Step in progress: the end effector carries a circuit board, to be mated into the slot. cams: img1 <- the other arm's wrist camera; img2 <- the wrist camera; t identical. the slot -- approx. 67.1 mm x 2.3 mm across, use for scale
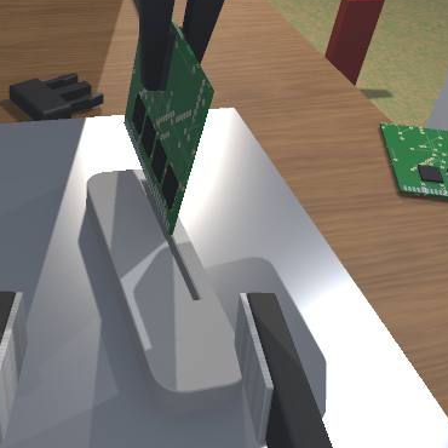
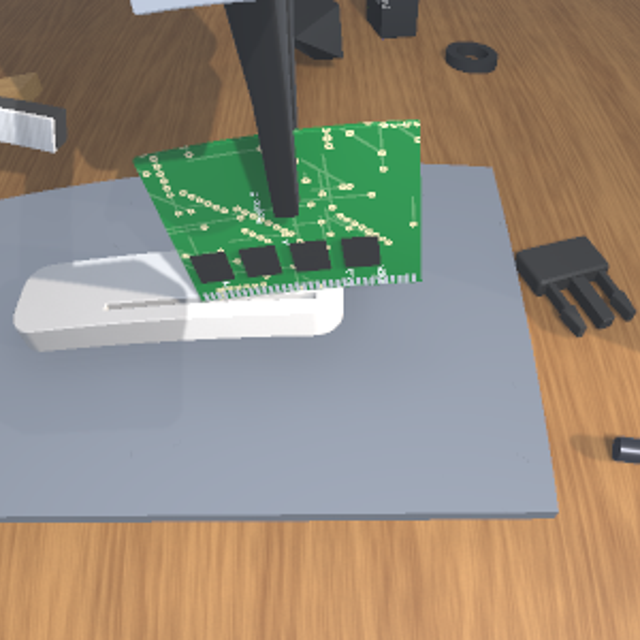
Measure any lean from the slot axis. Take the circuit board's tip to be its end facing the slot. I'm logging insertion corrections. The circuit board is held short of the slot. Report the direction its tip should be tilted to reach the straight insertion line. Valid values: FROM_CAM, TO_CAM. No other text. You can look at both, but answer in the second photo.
TO_CAM

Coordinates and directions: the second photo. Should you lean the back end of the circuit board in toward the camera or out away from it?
away

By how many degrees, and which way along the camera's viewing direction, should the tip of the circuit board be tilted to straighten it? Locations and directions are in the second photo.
3° toward the camera

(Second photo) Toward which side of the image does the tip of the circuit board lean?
Right

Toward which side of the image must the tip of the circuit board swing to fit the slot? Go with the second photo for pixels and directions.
Left

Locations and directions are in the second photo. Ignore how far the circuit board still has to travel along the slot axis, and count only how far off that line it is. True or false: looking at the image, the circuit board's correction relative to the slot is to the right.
False

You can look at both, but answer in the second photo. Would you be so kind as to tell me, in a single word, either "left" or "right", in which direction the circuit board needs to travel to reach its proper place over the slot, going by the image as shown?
left

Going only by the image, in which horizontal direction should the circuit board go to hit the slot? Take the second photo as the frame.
Leftward
